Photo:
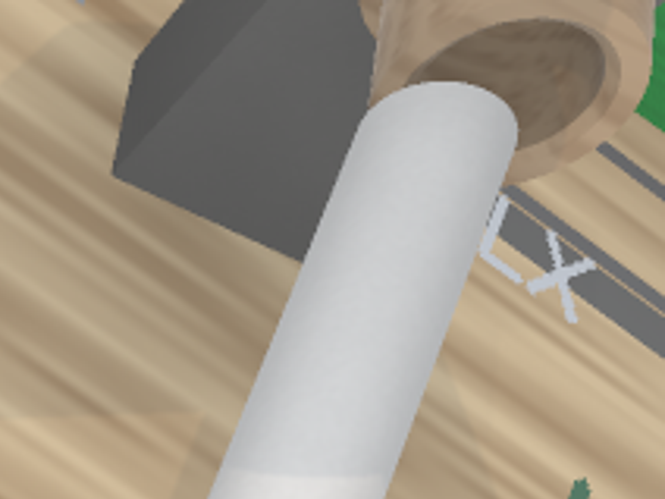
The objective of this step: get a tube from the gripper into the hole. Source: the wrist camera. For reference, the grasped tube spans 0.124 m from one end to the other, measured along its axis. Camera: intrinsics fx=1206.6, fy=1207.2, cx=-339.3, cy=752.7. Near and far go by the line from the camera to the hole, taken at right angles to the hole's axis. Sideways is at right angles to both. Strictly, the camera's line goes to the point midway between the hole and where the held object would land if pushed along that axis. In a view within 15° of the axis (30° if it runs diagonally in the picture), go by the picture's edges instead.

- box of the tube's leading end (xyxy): [355, 81, 517, 194]
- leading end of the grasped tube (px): [433, 140]
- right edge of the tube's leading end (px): [517, 138]
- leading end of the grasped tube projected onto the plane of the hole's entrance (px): [435, 125]
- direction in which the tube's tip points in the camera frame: [0.43, -0.88, 0.18]
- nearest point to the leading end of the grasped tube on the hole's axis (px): [499, 117]
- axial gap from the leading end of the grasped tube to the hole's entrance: 1.6 mm
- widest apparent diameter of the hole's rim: 207 px
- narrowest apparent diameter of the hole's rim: 125 px
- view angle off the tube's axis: 45°
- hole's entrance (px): [501, 102]

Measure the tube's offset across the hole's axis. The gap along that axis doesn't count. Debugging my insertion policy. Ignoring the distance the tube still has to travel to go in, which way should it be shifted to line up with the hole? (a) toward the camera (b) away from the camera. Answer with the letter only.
a

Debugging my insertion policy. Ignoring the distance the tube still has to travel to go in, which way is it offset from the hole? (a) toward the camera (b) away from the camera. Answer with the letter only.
b

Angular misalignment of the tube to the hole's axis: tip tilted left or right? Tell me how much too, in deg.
11° right

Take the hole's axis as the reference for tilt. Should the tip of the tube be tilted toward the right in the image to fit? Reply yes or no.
no
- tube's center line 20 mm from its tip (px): [355, 341]
